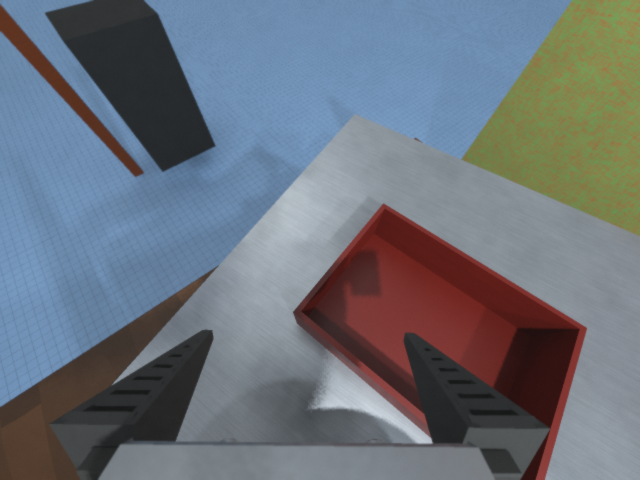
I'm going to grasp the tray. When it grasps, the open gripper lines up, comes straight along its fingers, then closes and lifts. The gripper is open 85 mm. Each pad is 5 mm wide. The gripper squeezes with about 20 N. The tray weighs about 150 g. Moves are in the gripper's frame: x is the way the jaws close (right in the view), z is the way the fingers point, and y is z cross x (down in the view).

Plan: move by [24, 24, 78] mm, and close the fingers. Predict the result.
It swings in the fingers, since they grip too far from its center of mass.

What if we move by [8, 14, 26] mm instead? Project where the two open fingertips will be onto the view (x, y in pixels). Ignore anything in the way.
[249, 319] and [400, 322]

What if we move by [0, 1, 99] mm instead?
[260, 245] and [365, 247]

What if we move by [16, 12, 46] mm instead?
[269, 295] and [403, 297]

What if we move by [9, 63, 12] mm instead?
[251, 404] and [397, 405]
